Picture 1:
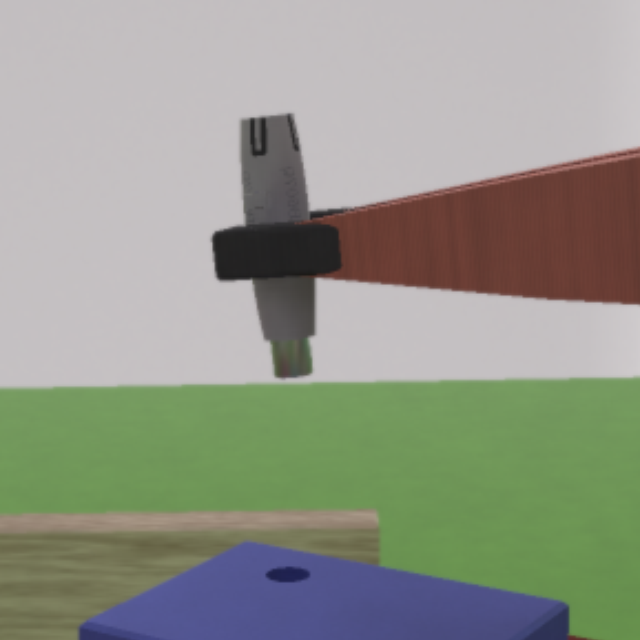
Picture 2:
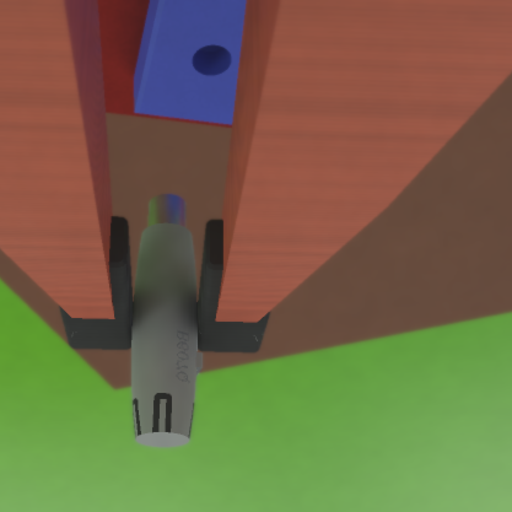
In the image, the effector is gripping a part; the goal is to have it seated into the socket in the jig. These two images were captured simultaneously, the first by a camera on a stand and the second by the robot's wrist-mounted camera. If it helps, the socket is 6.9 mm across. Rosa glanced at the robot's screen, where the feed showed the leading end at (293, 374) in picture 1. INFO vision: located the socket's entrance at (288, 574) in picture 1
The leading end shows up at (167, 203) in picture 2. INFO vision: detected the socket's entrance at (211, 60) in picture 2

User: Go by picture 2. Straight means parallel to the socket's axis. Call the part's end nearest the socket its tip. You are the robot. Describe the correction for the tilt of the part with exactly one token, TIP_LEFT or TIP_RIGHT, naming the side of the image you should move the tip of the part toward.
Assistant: TIP_LEFT
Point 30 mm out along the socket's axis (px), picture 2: (221, 198)
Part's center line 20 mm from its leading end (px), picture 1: (280, 245)
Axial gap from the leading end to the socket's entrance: 29.4 mm
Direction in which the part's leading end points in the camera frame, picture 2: [0.01, -0.93, 0.36]
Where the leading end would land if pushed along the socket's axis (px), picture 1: (297, 556)
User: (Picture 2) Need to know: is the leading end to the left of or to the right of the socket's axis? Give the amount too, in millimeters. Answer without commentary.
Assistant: 8.7 mm left
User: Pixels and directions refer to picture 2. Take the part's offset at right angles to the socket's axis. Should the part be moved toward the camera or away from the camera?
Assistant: toward the camera
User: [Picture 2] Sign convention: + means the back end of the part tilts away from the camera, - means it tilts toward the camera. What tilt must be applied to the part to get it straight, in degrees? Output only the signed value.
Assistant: -6
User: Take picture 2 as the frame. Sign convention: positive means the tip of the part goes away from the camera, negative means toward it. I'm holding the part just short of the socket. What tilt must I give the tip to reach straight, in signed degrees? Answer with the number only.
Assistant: 6
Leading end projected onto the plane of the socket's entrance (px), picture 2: (162, 69)
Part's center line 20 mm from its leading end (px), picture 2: (165, 317)
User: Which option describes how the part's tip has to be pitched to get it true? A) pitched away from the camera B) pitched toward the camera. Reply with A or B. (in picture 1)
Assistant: A
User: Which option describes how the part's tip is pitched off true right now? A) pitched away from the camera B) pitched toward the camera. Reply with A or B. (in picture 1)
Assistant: B
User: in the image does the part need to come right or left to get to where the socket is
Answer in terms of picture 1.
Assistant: left
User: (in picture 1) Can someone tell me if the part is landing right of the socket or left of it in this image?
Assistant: It's landing right of it.
